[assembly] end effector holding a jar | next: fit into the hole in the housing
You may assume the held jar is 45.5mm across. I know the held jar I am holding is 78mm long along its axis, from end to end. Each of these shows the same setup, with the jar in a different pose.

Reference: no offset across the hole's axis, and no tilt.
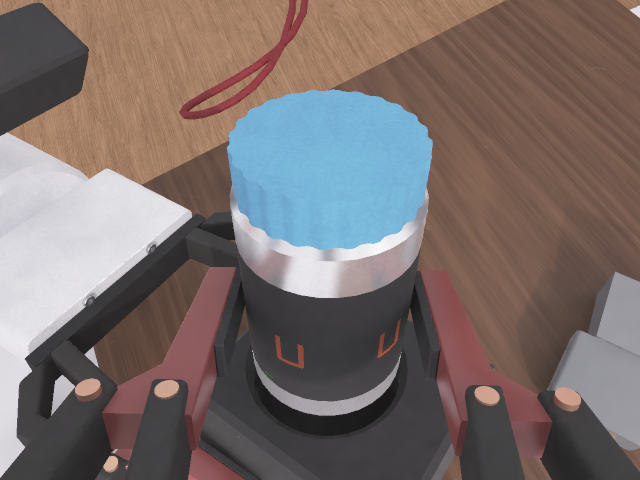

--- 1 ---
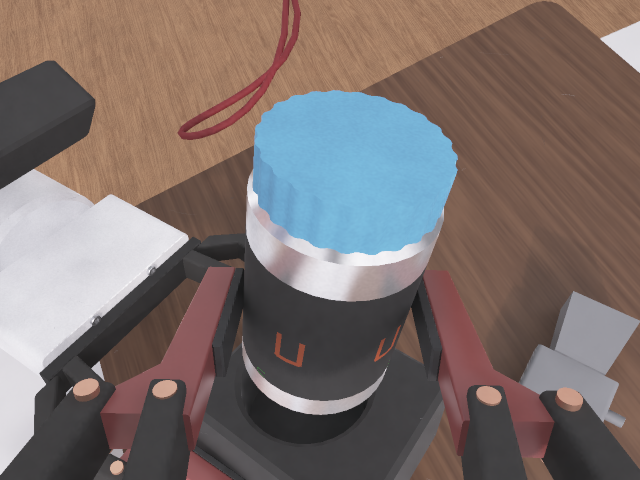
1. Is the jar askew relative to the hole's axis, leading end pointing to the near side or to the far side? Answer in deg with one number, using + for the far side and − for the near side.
1
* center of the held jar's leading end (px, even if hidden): (314, 350)
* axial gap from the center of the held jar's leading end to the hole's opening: 30.4 mm

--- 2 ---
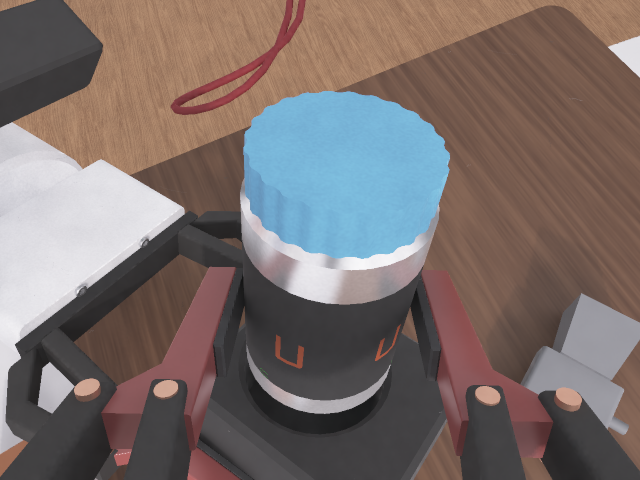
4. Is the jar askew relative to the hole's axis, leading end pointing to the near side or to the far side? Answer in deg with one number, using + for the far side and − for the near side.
2
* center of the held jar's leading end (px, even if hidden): (319, 348)
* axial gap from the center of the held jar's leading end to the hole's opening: 13.7 mm

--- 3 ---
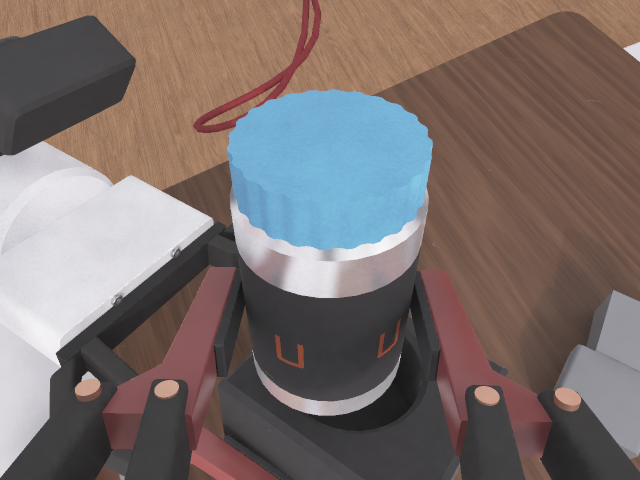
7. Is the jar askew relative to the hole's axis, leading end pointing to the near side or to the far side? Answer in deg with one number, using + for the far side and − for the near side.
3
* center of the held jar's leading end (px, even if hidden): (326, 351)
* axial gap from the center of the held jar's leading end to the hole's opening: 13.2 mm
